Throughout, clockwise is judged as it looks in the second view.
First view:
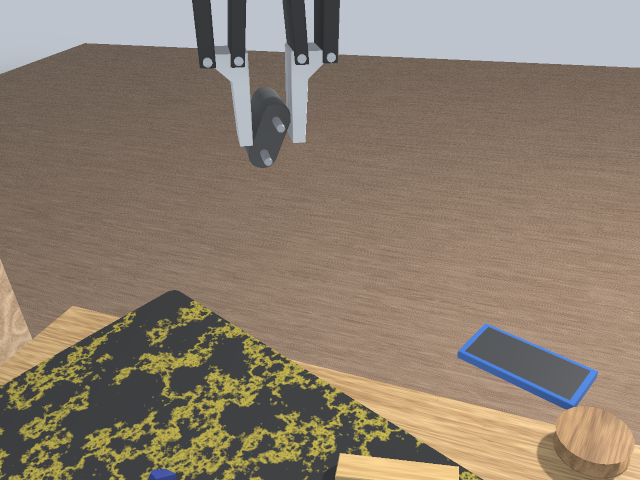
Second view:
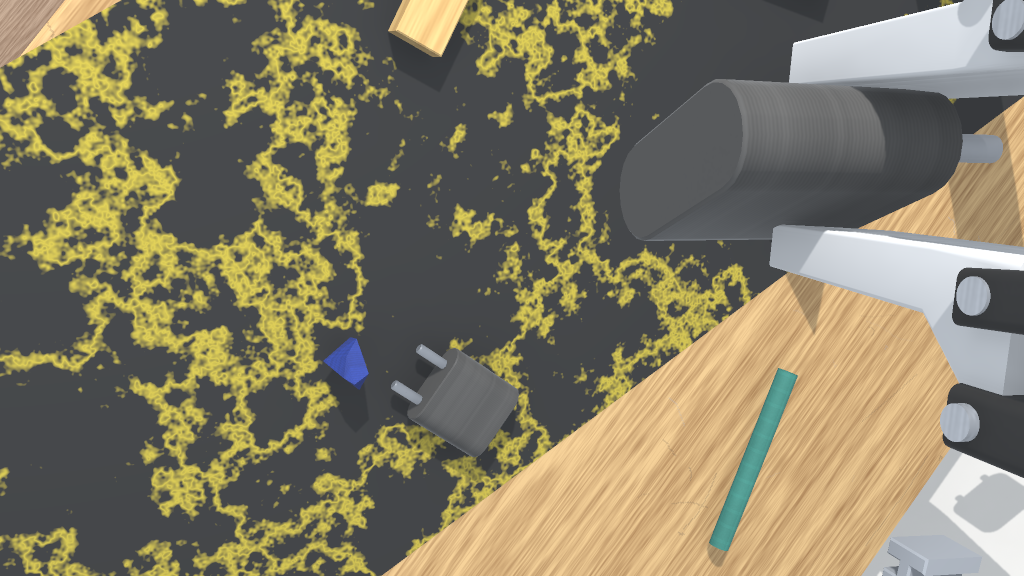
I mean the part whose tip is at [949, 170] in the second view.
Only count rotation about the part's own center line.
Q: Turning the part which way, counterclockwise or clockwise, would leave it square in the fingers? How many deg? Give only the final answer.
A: Clockwise, 22.5 degrees
